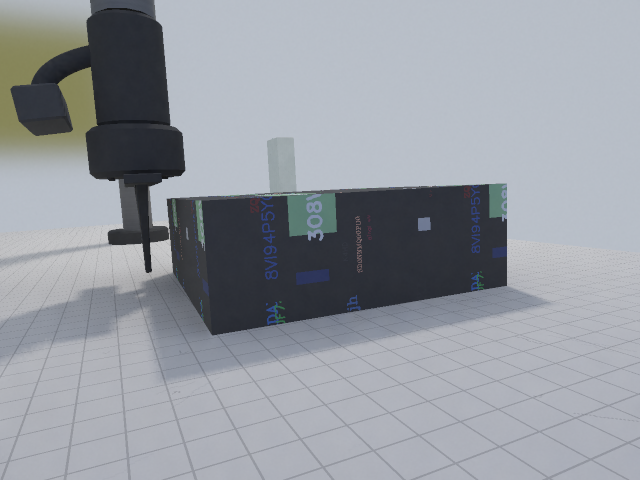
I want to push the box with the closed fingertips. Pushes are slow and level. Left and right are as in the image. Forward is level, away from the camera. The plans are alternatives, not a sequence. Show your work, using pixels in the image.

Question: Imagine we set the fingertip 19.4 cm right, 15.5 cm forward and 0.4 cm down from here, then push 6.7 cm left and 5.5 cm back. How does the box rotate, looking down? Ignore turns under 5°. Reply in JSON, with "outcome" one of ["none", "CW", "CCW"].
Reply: Center of mass: (311, 235)
Path: (373, 240) to (313, 250)
Looking along the push, its line passes 7.2 cm right of the center of mass.
Pushing on the right turns it counterclockwise.
Answer: {"outcome": "CCW"}

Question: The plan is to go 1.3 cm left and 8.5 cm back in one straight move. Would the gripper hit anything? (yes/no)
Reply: Path of the gripper's tip: (148, 271) to (74, 299)
Height above the table: 1.3 cm to 1.3 cm
Nothing is in the way.
Answer: no

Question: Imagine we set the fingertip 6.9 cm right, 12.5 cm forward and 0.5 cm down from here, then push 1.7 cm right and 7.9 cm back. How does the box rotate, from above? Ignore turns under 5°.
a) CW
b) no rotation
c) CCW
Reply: Center of mass: (311, 235)
Path: (258, 251) to (265, 262)
Looking along the push, its line passes 3.3 cm right of the center of mass.
Pushing on the right turns it counterclockwise.
Answer: c

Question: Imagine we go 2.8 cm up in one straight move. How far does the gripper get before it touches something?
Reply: Path of the gripper's tip: (148, 271) to (145, 235)
Height above the table: 1.3 cm to 4.1 cm
Nothing is in the way.
Answer: All the way

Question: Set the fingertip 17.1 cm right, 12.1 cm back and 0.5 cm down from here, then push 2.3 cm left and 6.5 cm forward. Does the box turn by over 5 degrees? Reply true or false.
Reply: Center of mass: (311, 235)
Path: (391, 309) to (341, 284)
Looking along the push, its line passes 0.2 cm left of the center of mass.
That leaves almost no lever to turn it.
Answer: false

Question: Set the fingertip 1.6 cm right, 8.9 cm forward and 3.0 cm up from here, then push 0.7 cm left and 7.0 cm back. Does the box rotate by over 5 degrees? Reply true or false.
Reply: Center of mass: (311, 235)
Path: (196, 223) to (165, 231)
Looking along the push, its line passes 12.0 cm right of the center of mass.
Pushing on the right turns it counterclockwise.
Answer: true
